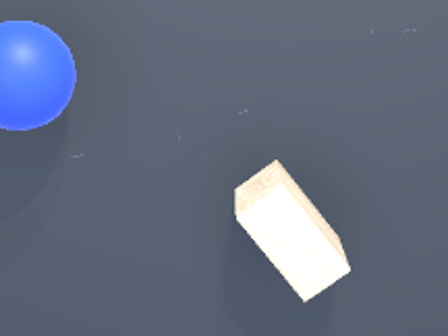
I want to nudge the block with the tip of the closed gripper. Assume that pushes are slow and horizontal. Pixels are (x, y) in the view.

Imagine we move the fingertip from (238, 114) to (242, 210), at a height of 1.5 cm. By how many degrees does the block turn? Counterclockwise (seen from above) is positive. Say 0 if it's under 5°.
19

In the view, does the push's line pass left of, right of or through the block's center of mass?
Left of it

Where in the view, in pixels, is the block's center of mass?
(290, 228)

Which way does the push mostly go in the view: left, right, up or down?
down
